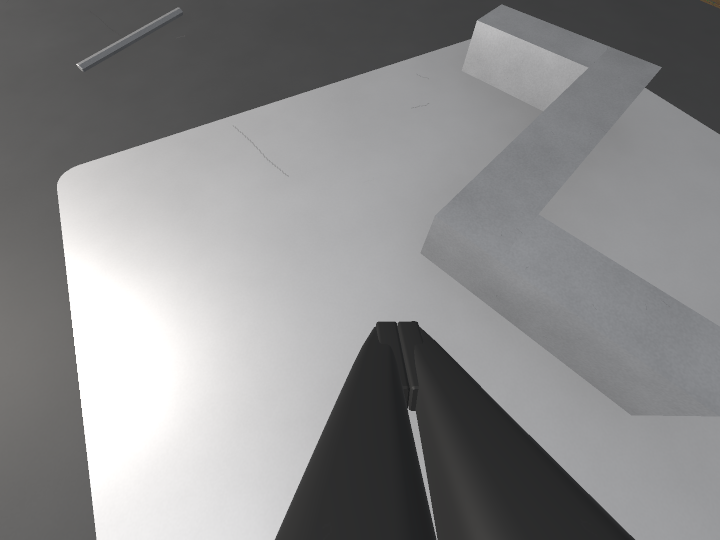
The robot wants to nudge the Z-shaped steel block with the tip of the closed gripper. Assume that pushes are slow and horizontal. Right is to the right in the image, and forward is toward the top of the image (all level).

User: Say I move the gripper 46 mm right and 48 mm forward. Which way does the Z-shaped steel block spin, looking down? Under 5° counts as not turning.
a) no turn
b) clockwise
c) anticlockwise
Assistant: a

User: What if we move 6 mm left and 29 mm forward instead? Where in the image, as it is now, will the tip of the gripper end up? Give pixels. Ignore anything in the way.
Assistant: [378, 257]

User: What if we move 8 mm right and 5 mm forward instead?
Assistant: [417, 318]

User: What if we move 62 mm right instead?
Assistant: [574, 331]
